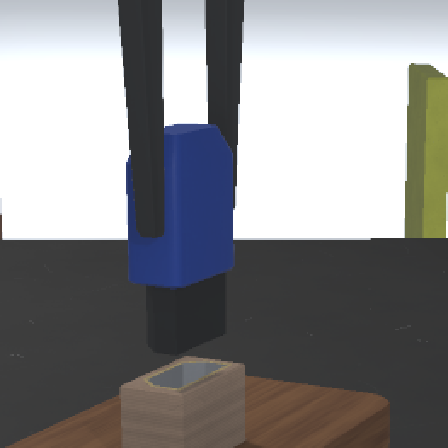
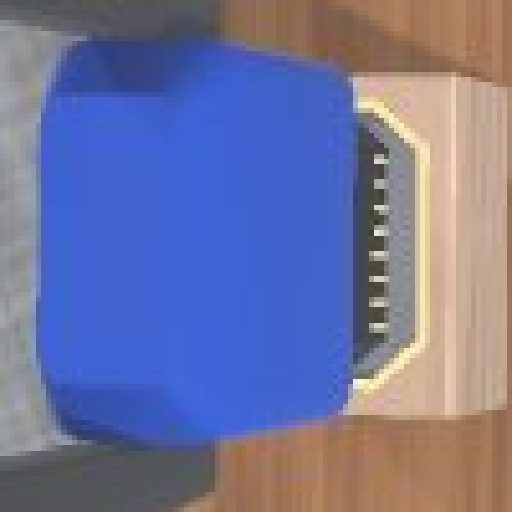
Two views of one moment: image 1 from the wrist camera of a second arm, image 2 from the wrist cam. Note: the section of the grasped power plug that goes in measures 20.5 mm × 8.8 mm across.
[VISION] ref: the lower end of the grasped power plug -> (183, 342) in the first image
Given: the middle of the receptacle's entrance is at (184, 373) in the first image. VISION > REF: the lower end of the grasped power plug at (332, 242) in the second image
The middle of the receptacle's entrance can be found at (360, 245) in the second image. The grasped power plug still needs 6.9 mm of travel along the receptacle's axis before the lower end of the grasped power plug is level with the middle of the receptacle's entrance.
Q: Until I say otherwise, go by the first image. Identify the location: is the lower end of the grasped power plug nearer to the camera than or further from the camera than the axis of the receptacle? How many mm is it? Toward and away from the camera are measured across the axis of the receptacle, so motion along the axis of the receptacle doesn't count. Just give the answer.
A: Nearer, 0.2 mm
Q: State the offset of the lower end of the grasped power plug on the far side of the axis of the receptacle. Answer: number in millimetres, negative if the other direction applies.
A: -0.2
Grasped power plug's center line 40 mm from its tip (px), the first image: (180, 150)
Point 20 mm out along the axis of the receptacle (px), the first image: (182, 281)
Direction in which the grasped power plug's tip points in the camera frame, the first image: [-0.01, 0.96, 0.29]
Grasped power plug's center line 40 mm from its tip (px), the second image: (133, 240)
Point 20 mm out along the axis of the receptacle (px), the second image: (277, 243)
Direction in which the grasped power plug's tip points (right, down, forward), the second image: [0.35, 0.02, 0.94]
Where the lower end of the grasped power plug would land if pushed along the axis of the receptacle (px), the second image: (358, 243)
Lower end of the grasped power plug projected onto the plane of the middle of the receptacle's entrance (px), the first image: (184, 374)
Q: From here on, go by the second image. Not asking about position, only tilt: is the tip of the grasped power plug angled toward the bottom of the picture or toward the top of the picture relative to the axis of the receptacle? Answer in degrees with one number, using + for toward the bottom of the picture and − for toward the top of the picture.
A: 0
